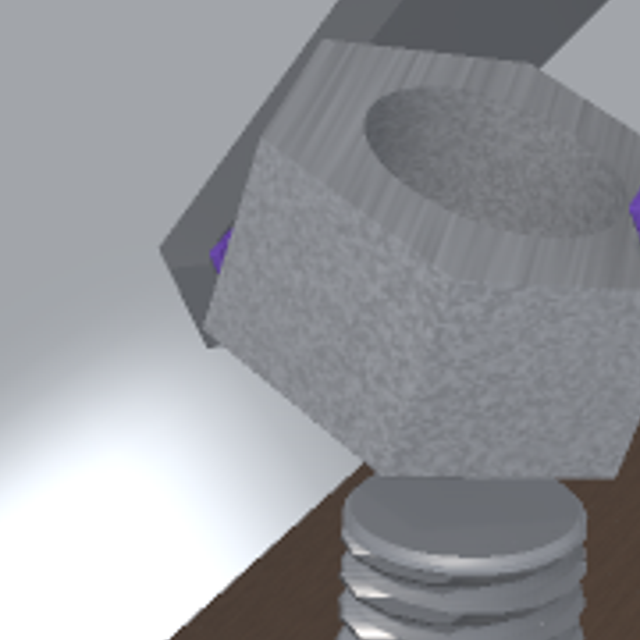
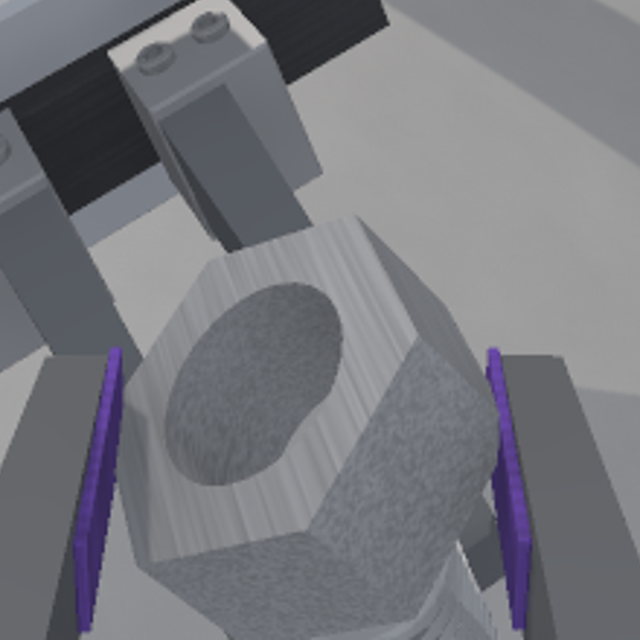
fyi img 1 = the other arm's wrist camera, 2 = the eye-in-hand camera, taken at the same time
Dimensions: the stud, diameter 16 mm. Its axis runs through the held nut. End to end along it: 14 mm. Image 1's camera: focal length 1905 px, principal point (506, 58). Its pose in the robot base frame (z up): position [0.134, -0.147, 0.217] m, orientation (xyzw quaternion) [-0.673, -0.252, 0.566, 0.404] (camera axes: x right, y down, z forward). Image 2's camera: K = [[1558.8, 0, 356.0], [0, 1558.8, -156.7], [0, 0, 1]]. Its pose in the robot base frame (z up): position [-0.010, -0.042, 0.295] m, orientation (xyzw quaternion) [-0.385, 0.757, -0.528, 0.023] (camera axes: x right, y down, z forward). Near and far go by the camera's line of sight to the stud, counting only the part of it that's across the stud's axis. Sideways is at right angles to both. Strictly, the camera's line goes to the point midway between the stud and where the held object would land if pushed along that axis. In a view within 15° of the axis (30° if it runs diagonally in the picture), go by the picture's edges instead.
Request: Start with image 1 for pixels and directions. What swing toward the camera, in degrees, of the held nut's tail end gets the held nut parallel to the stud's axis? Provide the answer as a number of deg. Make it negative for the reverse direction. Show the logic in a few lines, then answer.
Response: If it were straight, the held nut would be seen about 70° from end-on
It's seen about 57° from end-on
Its tail end leans 70 - 57 = 13° toward the camera, so its leading end points away from the camera
Final answer: -13
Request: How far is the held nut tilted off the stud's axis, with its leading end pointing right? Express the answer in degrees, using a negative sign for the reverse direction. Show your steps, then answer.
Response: Leading end at (430, 342)
10 mm back along its center line: (478, 208)
If it were straight, that would be at (435, 187)
The difference has a component of 43.7 px right
At about 16.54 px/mm, that's 43.7 / 16.54 = 2.6 mm
Its tail end leans asin(2.6 / 10) = 15° that way, so its leading end points left
Final answer: -15
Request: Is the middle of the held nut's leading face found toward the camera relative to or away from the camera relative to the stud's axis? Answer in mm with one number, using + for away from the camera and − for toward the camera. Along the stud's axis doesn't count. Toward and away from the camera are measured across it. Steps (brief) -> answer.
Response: Image 1: leading end at (430, 342), stud at (465, 504)
Image 2: leading end at (354, 469), stud at (357, 550)
Let g be the gap along the axis, d the offset away from image 1's camera, and s the offset to the right in image 1
s ≈ -2.6 mm
In image 1 it looks 9.7 mm out along the axis: 0.91 g + 0.42 d = 9.7
In image 2 it looks 5.2 mm out along the axis: 0.5 g - 0.86 d - 0.07 s = 5.2
Solving: g = 10.5 mm, d = 0.3 mm
Final answer: +0.3
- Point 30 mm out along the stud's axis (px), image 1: (483, 38)
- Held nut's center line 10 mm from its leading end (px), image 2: (280, 404)
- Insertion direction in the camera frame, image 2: [0.24, 0.75, 0.61]
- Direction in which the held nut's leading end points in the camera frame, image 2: [0.56, 0.68, 0.47]
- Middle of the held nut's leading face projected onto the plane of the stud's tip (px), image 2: (385, 534)
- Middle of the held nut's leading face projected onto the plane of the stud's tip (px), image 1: (424, 501)
